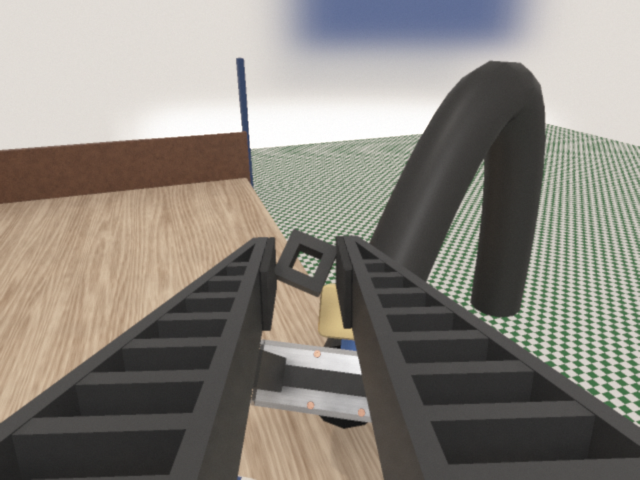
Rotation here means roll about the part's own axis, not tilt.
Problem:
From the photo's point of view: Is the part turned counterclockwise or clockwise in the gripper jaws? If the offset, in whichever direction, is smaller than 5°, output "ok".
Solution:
clockwise
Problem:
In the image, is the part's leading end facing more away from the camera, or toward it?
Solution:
away
